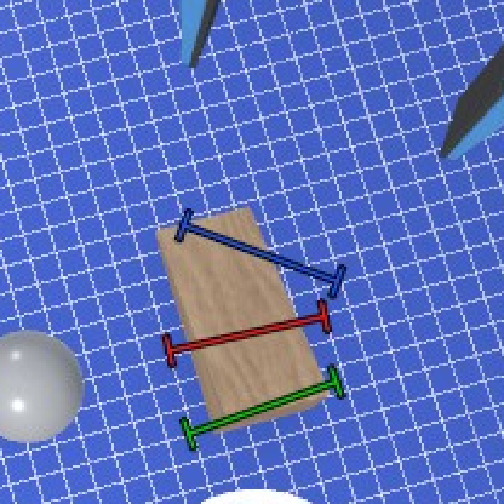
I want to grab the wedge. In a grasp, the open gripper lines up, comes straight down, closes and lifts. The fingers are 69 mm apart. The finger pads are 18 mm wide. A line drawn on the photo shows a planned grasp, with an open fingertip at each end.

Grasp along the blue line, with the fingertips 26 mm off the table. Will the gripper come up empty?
Yes.
